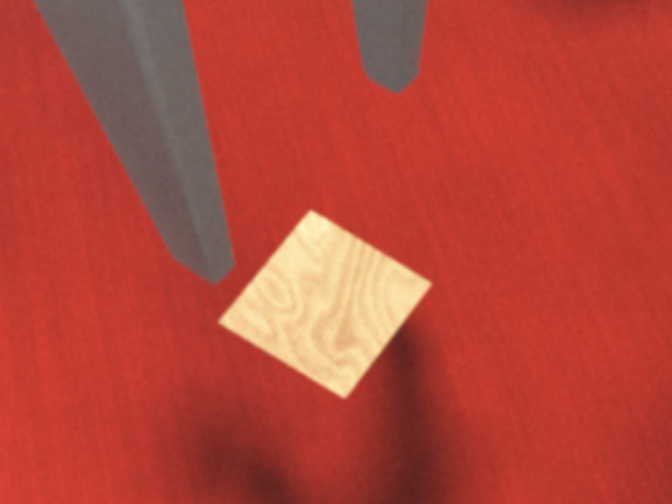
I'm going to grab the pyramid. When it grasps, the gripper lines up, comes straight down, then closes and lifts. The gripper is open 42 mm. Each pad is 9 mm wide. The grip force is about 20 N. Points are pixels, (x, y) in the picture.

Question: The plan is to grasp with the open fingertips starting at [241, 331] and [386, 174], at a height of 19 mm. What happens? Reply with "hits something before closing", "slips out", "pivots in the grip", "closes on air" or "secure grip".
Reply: secure grip
